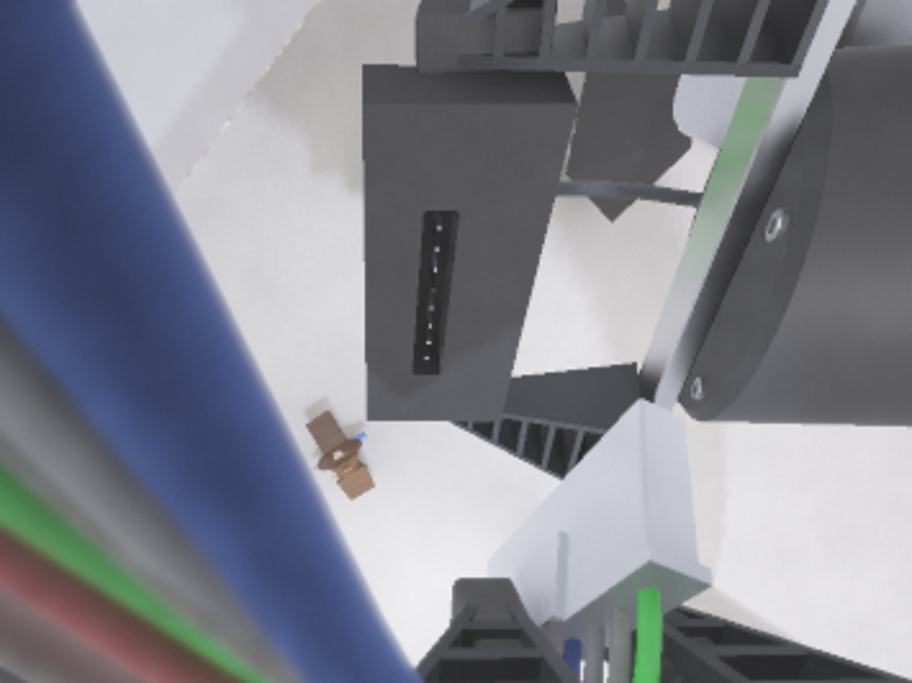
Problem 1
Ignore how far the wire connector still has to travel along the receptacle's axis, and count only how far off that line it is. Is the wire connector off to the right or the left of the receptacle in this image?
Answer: The right
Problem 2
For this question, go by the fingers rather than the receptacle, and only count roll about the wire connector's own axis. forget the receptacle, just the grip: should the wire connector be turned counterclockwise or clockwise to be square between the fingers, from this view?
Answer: counterclockwise
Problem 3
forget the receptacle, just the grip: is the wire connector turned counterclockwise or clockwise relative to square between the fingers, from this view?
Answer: clockwise
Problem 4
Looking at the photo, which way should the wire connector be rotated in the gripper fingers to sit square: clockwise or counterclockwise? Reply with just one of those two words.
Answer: counterclockwise
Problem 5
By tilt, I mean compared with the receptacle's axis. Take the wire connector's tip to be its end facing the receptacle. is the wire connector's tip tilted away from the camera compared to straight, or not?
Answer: yes
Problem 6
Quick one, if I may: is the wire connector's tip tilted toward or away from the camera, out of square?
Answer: Away
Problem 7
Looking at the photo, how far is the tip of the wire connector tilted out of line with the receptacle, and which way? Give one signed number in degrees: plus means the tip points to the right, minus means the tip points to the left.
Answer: 11°
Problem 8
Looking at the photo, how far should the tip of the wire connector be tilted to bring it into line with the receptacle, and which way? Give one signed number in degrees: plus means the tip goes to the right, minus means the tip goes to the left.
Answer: -11°
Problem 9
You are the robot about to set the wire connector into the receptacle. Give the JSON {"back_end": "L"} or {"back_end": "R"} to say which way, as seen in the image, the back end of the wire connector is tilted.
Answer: {"back_end": "L"}
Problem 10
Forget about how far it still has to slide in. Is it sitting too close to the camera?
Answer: Yes
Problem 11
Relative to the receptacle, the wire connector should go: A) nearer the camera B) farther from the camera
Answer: B
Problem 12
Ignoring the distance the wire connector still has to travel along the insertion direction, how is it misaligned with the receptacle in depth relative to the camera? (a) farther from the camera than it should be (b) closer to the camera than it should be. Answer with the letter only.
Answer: b
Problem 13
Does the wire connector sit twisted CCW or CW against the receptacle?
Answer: It sits twisted 18° CW.
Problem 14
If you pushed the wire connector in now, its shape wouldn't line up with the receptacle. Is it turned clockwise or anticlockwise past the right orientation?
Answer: It's turned clockwise past it.
